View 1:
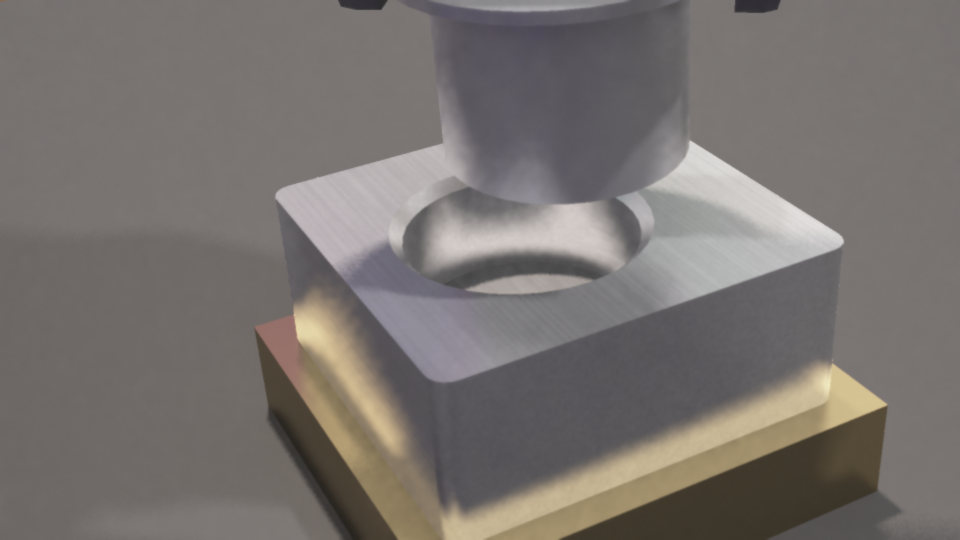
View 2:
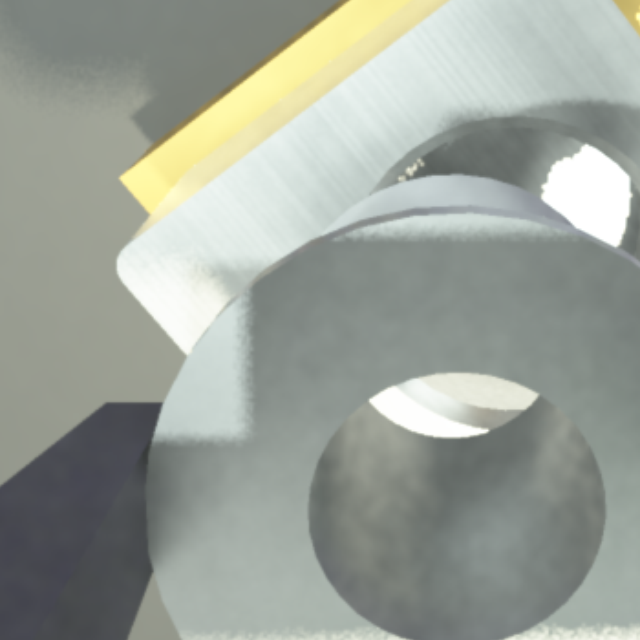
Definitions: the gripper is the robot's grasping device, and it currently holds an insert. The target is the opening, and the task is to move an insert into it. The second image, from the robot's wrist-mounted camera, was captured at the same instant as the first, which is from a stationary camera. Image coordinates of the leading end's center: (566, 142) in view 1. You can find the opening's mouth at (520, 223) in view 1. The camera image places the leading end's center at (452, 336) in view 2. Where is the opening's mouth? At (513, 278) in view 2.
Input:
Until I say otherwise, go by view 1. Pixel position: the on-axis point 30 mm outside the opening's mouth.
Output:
(511, 51)
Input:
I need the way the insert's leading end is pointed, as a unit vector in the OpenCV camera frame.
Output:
[0.08, 0.84, 0.54]
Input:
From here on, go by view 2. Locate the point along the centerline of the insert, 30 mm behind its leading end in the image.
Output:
(456, 493)
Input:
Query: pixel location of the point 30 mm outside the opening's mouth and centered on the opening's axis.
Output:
(530, 405)
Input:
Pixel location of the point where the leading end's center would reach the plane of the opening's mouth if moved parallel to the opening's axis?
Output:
(452, 282)
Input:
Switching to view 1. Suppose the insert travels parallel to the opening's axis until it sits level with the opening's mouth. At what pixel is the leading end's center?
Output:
(568, 223)
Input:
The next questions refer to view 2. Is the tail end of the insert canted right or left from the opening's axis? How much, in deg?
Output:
Right, 1°
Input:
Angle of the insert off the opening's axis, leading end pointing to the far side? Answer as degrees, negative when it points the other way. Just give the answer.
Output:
2
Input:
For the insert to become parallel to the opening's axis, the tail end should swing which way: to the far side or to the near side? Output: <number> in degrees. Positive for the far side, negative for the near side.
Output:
2
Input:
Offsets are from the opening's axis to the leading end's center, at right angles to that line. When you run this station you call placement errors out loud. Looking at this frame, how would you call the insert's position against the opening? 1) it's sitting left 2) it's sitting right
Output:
1
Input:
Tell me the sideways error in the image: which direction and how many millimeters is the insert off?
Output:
Left, 7.9 mm
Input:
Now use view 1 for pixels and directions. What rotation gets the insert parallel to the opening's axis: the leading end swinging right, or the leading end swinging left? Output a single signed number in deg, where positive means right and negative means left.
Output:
-1
